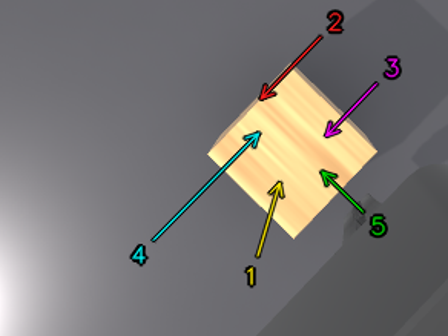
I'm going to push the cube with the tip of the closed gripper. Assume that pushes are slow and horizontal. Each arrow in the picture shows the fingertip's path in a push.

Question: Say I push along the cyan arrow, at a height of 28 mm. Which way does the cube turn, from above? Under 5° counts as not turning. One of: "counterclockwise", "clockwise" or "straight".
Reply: clockwise
